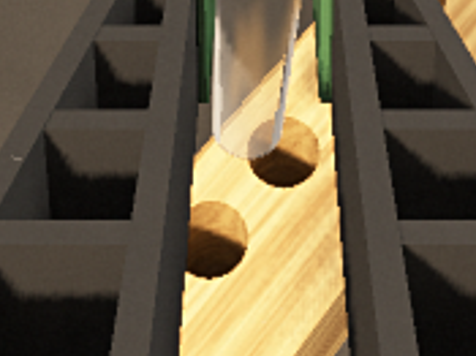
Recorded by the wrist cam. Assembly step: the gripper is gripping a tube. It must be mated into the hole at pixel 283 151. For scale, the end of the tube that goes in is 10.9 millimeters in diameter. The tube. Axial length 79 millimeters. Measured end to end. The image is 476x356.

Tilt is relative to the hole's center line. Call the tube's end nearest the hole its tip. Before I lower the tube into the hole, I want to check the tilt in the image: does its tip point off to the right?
No

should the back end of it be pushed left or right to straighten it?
left

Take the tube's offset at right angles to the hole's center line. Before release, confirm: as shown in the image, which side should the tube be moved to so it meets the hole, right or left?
Right

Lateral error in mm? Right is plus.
-5.7 mm

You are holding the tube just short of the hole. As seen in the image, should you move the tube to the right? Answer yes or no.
Yes

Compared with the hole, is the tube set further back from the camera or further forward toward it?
Further forward

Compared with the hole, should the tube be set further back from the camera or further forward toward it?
Further back

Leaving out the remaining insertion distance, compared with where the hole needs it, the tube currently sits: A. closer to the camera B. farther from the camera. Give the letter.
A
